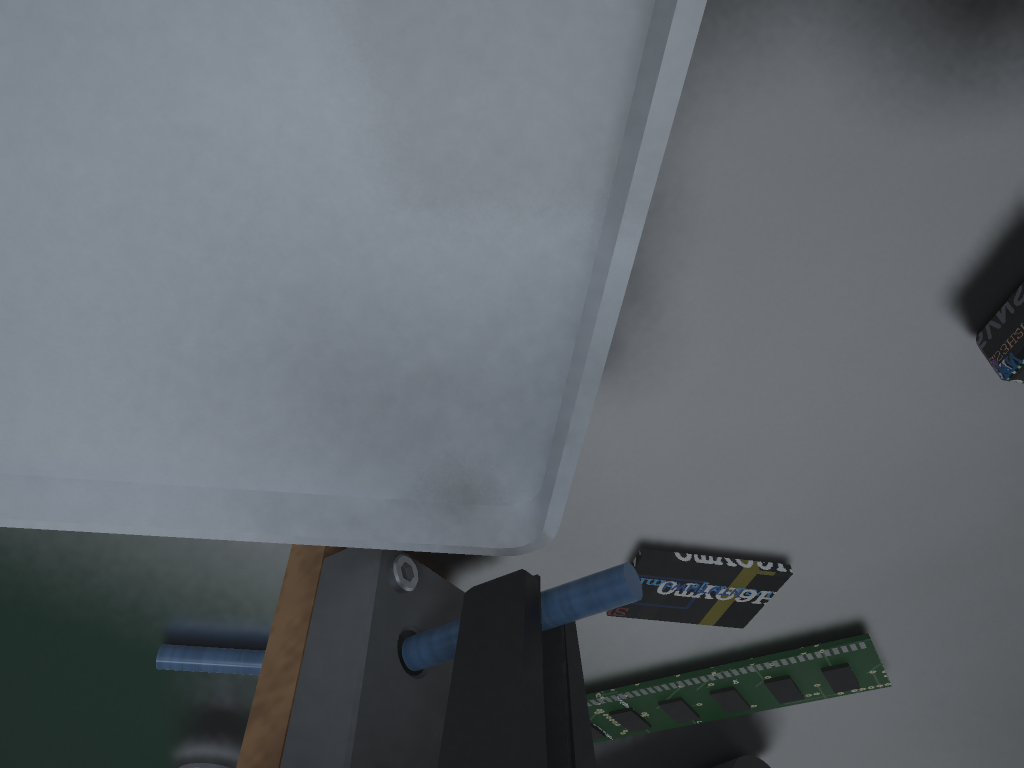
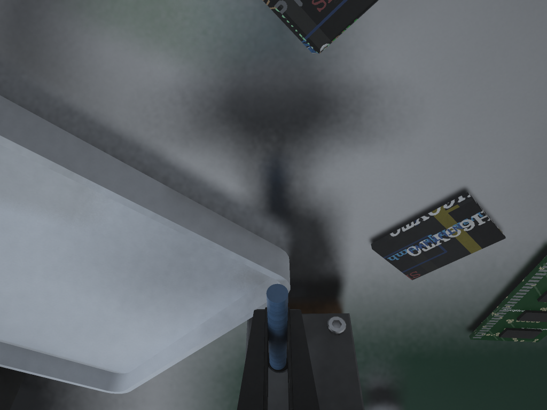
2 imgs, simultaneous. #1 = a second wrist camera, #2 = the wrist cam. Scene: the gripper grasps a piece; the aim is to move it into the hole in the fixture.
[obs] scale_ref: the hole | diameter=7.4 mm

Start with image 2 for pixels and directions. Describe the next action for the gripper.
It's lined up and straight, so slide it straight in.
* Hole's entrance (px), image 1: (414, 651)
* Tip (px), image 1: (413, 653)
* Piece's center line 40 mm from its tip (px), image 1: (626, 583)
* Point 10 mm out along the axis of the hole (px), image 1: (462, 635)
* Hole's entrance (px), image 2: (279, 359)
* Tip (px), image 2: (277, 361)
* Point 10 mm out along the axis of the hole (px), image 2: (279, 345)
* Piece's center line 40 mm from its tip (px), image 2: (277, 295)
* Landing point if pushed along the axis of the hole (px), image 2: (277, 361)
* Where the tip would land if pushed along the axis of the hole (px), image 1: (412, 654)
